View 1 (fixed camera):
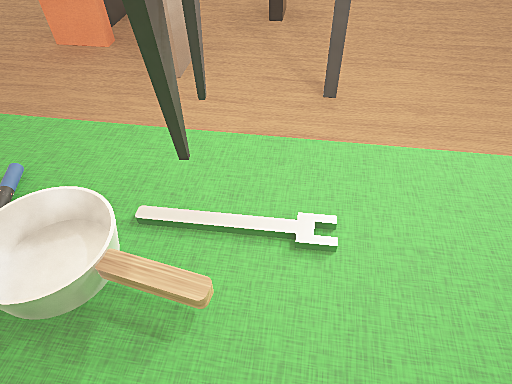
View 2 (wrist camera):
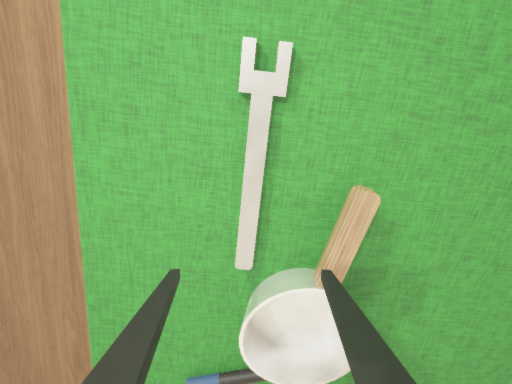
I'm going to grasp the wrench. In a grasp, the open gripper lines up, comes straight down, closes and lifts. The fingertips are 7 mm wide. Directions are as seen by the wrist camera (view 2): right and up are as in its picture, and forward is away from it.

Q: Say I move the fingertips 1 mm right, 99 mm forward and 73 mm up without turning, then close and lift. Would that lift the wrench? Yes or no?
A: Yes
